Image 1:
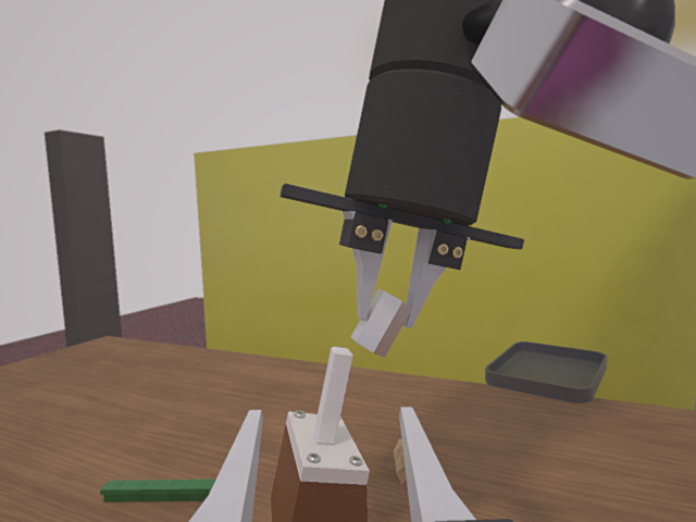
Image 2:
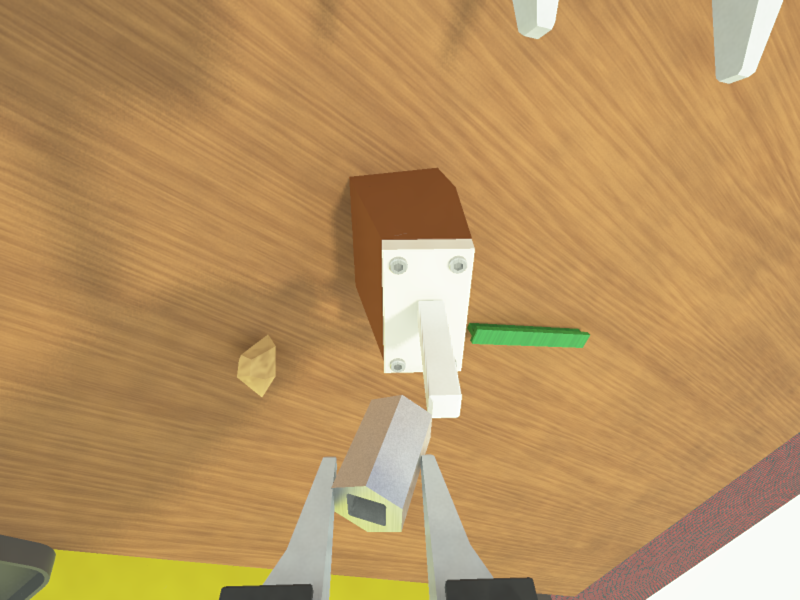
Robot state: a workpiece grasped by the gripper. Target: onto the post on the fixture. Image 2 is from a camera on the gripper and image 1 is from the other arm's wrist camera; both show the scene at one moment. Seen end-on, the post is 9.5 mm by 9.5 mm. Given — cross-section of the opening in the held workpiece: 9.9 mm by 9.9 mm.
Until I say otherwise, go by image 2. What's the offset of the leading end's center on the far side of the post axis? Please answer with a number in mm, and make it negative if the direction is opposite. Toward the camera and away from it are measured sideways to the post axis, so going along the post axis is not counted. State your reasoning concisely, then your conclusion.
Image 2: leading end at [401, 418], post at [444, 409]
Image 1: leading end at [367, 347], post at [342, 349]
Let g be the gap along the axis, d the offset away from image 2's camera, and s the offset to the right in image 2
s ≈ -12.7 mm
In image 2 it looks 0.8 mm out along the axis: 0.76 g + 0.65 d + 0.04 s = 0.8
In image 1 it looks 3.7 mm out along the axis: 0.97 g + 0.22 d - 0.09 s = 3.7
Solving: g = 3.0 mm, d = -1.5 mm
Answer: -1.5

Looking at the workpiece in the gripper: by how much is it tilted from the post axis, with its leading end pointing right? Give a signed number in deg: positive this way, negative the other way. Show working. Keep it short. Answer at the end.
Leading end at [401, 418]
20 mm back along its center line: [378, 478]
If it were straight, that would be at [404, 480]
The difference has a component of 25.9 px left
At about 3.95 px/mm, that's 25.9 / 3.95 = 6.6 mm
Its back end leans asin(6.6 / 20) = 19° that way, so its leading end points right
Answer: 19

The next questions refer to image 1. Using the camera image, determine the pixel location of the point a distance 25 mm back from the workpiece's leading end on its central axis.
[391, 304]

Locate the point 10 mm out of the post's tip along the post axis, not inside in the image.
[346, 330]

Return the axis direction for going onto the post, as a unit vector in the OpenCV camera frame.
[-0.20, 0.98, 0.05]

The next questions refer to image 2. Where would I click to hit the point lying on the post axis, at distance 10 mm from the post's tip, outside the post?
[448, 437]

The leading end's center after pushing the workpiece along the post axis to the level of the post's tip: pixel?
[401, 410]

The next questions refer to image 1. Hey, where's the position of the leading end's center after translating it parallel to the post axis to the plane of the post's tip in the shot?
[366, 353]
